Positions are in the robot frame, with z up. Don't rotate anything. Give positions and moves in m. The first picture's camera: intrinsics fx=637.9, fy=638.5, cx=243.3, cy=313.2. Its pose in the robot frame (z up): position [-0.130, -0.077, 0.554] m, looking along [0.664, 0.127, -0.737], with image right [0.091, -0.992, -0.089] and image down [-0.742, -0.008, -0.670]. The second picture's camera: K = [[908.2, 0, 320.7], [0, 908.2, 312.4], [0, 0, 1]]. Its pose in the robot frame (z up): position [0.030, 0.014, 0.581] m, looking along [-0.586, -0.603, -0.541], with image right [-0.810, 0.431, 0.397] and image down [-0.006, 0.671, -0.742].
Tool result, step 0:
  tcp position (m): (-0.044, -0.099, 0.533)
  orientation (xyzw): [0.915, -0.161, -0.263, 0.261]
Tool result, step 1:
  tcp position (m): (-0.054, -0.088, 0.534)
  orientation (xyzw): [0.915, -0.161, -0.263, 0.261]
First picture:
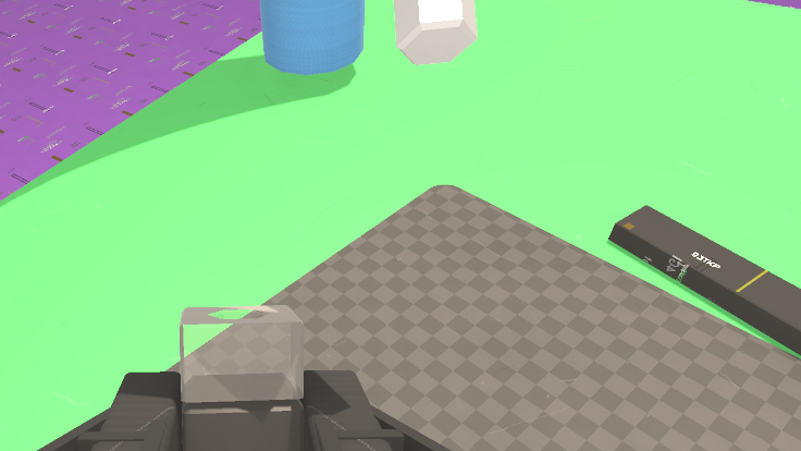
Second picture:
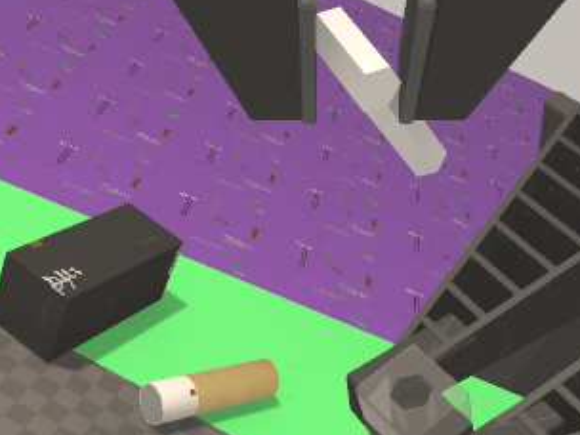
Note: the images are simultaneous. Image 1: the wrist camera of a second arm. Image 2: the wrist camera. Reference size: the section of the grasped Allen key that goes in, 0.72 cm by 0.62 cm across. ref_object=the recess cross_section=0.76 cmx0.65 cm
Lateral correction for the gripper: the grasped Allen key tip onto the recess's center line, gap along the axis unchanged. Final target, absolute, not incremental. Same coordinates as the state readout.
(-0.039, -0.067, 0.522)
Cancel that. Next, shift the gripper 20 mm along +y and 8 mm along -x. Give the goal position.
(-0.062, -0.068, 0.534)
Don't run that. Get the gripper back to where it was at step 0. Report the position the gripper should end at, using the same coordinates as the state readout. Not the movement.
(-0.044, -0.099, 0.533)
